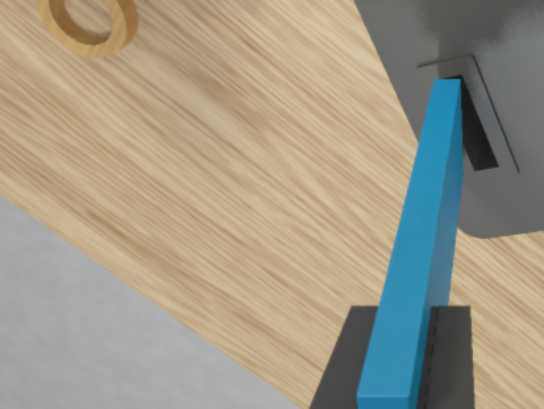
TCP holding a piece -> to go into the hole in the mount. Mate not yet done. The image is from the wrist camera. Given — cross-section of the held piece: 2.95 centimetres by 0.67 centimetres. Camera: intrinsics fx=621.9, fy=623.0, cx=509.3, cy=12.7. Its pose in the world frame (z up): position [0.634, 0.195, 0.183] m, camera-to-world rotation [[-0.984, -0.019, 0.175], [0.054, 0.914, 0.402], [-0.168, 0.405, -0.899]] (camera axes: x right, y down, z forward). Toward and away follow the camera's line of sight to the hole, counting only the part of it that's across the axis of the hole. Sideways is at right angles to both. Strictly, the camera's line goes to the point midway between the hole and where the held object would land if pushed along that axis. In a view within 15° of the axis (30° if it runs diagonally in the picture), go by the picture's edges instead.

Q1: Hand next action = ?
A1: Swing the piece's rear end 8° left and 7° away from the camera, pivoting on its tip. Twist it 19° counterclockwise, as seen from its rear end. Shift the piece 4.3 mm right. Then push it straight in.
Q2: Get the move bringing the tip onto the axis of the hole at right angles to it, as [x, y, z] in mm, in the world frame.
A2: [-3.8, 2.1, 0.0]
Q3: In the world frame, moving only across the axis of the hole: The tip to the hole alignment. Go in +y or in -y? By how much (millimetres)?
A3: +y, 2.1 mm
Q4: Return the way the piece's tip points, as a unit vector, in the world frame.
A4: [0.17, 0.05, -0.98]
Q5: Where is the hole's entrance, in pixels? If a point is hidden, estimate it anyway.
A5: (468, 124)
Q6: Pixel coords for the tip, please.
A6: (449, 128)
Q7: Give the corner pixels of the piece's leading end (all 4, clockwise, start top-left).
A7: (434, 78), (460, 78), (463, 174), (439, 174)
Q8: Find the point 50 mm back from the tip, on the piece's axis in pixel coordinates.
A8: (425, 267)
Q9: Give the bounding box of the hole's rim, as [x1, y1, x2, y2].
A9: [435, 74, 499, 171]
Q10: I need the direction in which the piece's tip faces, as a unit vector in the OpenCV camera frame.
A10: [0.00, -0.36, 0.93]
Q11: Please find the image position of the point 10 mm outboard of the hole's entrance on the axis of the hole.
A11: (459, 146)
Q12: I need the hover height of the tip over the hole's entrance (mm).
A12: 5.1 mm
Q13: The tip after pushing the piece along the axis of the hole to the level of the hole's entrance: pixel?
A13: (454, 117)
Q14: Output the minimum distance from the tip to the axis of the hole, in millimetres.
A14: 4.3 mm
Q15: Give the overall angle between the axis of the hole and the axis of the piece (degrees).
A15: 10°
